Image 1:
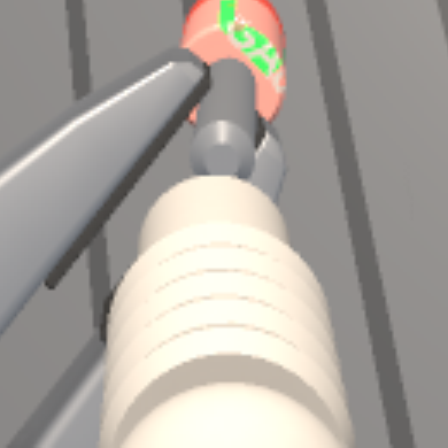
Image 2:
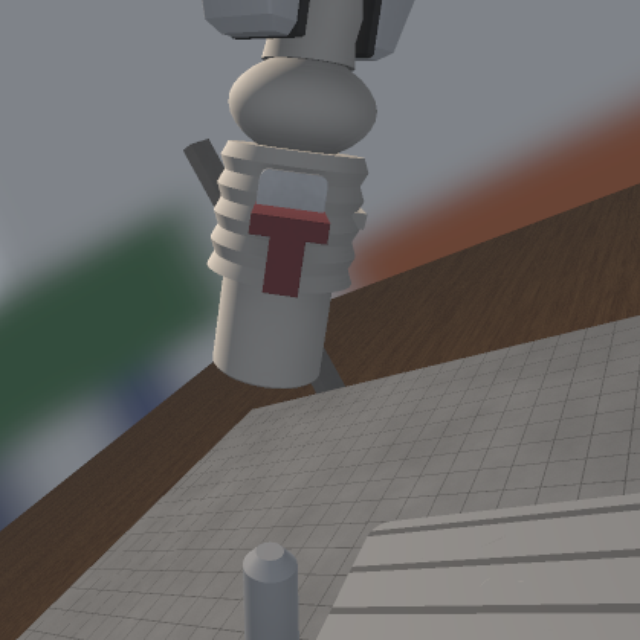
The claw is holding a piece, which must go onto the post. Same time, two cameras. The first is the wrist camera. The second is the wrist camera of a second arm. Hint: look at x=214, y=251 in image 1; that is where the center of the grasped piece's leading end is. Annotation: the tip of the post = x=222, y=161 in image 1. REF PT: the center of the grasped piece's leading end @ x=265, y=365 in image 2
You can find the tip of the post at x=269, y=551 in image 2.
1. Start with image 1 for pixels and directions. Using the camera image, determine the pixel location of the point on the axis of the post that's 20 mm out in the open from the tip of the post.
x=215, y=232
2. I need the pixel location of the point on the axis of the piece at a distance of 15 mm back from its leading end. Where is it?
x=220, y=359
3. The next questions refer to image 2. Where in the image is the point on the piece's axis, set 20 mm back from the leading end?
x=287, y=211
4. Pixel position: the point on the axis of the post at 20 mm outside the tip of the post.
x=266, y=400
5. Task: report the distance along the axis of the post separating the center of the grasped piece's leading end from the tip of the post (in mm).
24.6 mm
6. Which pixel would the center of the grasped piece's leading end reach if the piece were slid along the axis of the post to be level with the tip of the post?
x=270, y=551
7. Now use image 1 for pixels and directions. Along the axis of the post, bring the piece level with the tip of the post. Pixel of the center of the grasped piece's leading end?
x=222, y=161
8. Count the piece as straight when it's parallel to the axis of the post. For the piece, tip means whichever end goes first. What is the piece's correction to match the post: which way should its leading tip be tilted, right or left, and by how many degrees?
Right, 5 degrees
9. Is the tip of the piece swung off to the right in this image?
No.
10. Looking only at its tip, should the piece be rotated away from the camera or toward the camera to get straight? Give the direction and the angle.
Away from the camera, 8°
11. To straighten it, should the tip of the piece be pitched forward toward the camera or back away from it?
The tip should be pitched back away from the camera.
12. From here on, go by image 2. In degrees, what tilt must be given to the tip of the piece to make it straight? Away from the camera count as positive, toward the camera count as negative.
-4°
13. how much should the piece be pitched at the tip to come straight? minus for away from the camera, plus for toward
+4°
